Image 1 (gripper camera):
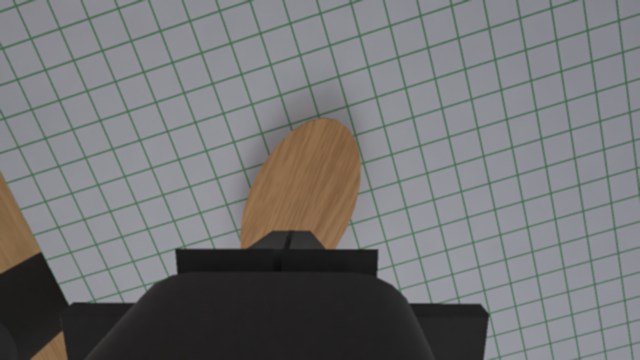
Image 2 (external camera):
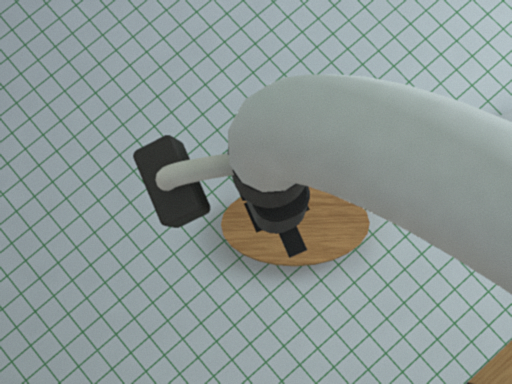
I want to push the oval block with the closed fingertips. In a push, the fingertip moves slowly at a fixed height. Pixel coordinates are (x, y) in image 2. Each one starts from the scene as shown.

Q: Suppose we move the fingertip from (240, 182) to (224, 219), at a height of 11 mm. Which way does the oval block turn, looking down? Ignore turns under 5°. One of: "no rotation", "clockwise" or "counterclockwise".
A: counterclockwise

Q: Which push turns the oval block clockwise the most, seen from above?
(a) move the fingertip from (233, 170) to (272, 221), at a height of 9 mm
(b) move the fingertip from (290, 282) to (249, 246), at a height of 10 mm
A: (b)

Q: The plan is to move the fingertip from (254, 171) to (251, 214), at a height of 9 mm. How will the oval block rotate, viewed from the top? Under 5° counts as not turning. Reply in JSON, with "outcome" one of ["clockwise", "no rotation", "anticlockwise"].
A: {"outcome": "anticlockwise"}

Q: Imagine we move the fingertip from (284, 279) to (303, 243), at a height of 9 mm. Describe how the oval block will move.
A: It slides, and turns counterclockwise by about 20° (seen from above).

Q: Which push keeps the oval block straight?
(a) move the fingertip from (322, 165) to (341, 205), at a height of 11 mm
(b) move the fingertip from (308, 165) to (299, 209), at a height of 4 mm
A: (b)

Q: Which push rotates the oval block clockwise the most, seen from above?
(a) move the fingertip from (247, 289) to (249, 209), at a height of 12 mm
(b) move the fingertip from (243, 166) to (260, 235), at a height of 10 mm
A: (a)

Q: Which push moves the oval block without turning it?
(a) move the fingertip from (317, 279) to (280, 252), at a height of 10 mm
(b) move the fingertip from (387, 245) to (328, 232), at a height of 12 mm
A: (b)
